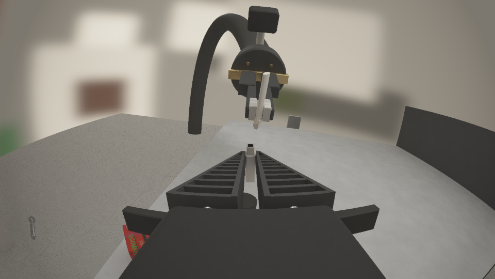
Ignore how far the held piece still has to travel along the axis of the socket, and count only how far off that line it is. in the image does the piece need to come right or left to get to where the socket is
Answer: left

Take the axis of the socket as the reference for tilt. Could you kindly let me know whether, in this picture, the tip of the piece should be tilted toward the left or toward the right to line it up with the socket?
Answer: The tip should be tilted toward the right.

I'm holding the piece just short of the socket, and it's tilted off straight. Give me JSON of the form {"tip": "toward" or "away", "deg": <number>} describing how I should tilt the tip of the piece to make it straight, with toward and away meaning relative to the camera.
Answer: {"tip": "toward", "deg": 17}

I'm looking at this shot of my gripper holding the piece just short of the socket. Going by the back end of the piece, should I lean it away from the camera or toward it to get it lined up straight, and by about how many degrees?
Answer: Away from the camera, 17°

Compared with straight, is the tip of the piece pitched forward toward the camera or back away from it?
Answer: The tip is pitched back away from the camera.
